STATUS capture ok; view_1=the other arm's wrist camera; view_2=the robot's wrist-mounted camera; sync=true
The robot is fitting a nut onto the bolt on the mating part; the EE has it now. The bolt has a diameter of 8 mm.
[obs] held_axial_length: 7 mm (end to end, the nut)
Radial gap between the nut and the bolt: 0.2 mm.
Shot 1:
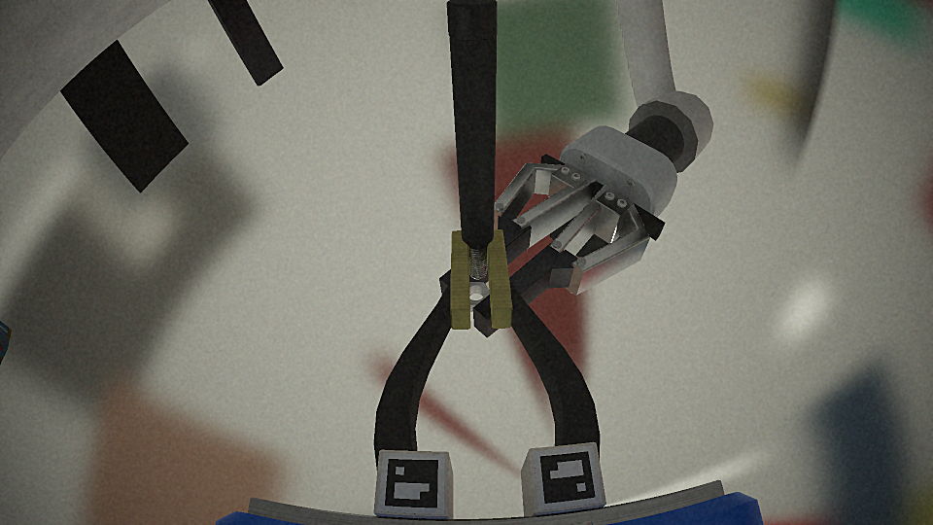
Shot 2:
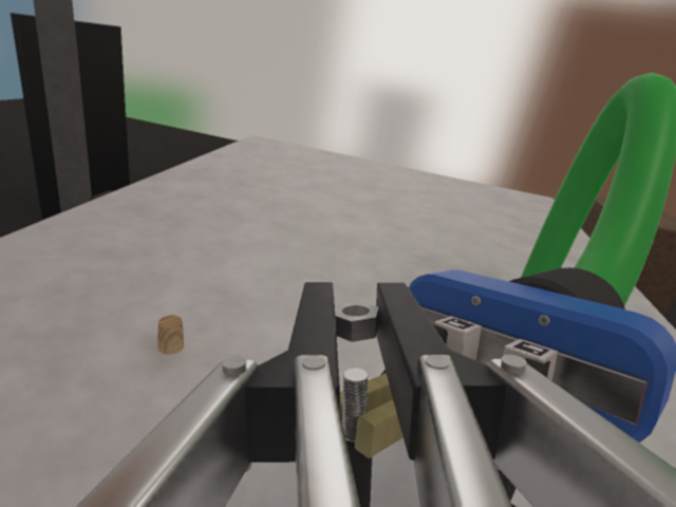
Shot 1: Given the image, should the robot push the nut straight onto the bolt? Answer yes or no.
No. Shift the nut 1 mm right and 1 mm to the far side. Then slide it straight on.
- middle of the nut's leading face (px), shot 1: (475, 292)
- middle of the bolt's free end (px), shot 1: (478, 272)
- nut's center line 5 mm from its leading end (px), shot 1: (475, 298)
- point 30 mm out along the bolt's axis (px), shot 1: (478, 309)
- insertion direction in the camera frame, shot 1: [-0.04, -0.65, -0.76]
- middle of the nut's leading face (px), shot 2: (356, 331)
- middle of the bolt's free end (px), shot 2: (355, 374)
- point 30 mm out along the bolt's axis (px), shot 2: (358, 282)
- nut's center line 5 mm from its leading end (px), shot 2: (355, 316)
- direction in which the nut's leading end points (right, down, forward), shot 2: [0.03, 0.96, 0.27]
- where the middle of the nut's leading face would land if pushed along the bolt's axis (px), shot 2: (354, 371)
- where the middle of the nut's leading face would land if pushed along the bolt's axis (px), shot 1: (475, 274)
